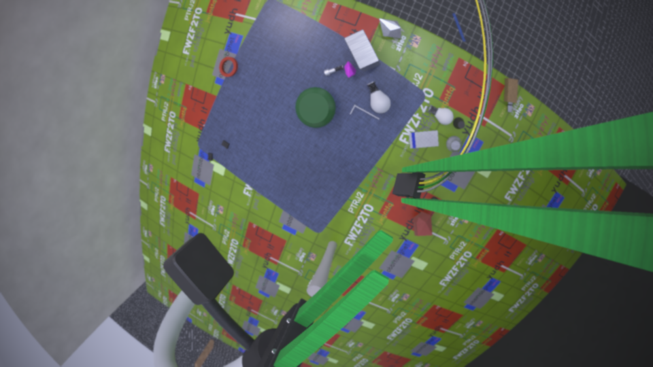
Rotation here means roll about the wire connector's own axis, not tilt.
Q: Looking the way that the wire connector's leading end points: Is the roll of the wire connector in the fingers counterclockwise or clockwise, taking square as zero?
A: Clockwise

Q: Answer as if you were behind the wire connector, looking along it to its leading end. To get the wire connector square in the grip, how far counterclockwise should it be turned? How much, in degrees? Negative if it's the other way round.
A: +17

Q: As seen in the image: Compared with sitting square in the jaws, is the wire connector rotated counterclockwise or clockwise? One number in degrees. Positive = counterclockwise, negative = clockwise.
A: -17

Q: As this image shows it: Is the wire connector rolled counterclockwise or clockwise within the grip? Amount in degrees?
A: Clockwise, 17°
